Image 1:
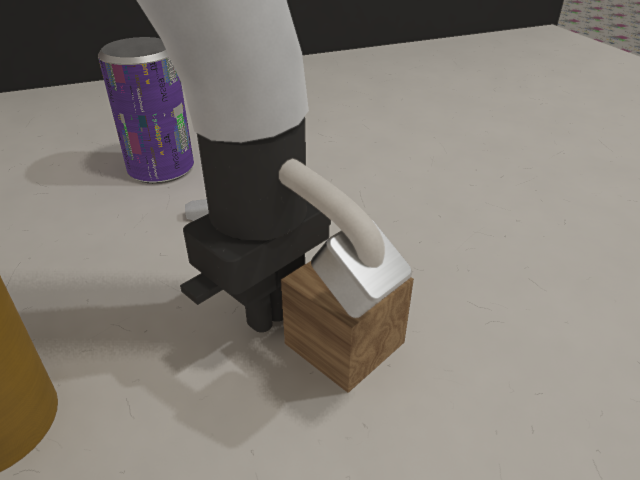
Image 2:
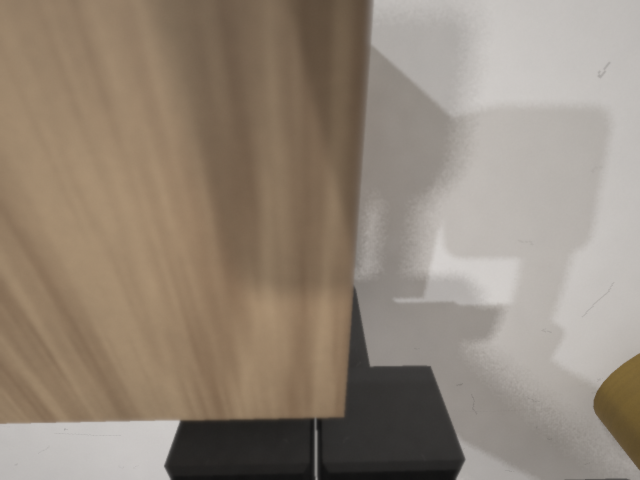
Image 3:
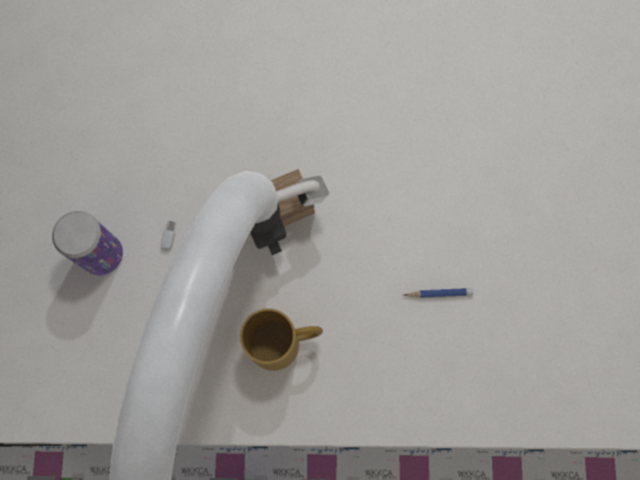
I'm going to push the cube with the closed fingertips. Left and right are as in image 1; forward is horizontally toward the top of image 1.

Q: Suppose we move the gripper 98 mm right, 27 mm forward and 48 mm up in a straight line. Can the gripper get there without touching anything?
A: No
